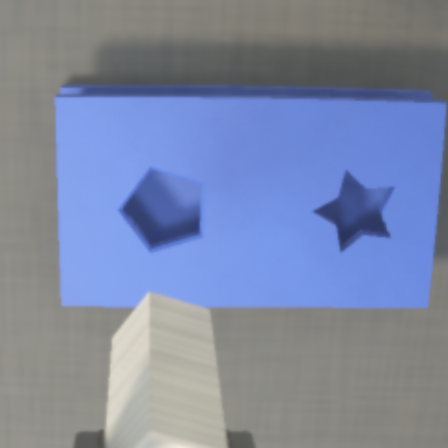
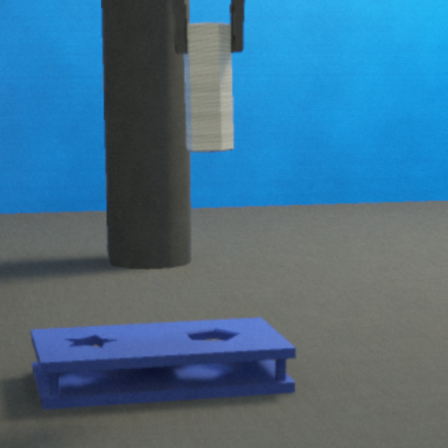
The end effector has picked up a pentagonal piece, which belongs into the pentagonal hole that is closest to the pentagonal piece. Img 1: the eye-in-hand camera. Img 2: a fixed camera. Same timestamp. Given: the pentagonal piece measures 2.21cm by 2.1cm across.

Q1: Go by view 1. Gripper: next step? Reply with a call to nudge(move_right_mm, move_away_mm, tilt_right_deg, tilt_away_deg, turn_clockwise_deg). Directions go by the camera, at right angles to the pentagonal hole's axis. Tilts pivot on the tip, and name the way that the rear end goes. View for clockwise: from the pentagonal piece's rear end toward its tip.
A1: nudge(0.1, -1.7, -1, -2, 0)
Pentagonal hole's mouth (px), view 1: [165, 210]
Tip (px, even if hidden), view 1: [165, 336]
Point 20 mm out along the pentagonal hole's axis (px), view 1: [165, 231]
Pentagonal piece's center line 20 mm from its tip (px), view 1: [167, 380]
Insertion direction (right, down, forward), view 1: [0.01, -0.36, 0.93]
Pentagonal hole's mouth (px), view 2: [211, 334]
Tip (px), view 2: [209, 150]
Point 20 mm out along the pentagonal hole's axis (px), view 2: [211, 293]
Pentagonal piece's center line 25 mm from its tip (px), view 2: [207, 96]
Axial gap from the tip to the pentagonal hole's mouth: 8.75 cm
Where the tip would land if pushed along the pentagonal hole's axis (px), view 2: [211, 334]
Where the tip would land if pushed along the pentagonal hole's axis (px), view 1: [165, 215]

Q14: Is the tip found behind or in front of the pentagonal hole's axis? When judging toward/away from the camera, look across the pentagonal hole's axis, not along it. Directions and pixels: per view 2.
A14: Behind

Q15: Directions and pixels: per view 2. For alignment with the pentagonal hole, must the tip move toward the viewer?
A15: Yes
